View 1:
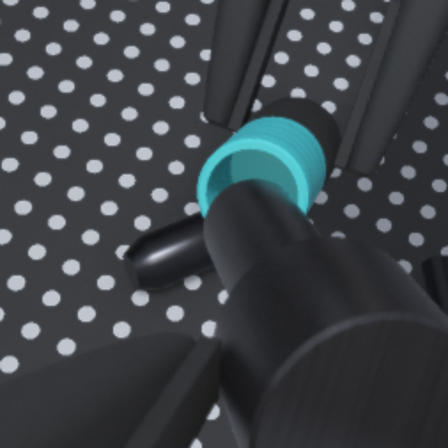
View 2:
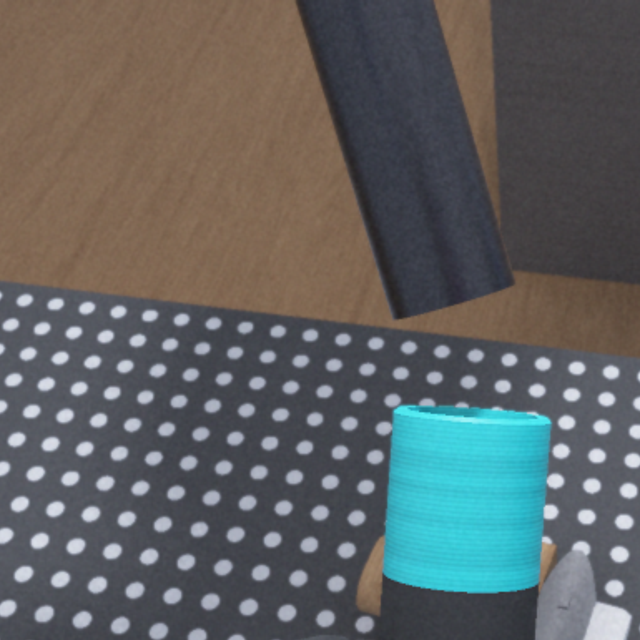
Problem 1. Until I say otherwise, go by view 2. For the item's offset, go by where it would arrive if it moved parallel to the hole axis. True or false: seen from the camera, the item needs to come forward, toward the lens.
True
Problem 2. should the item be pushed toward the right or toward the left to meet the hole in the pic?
toward the right
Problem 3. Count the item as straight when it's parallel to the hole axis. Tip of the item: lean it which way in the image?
Left
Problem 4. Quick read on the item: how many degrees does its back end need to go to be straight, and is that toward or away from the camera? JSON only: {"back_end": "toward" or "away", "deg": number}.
{"back_end": "away", "deg": 4}
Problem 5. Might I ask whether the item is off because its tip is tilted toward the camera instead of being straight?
No
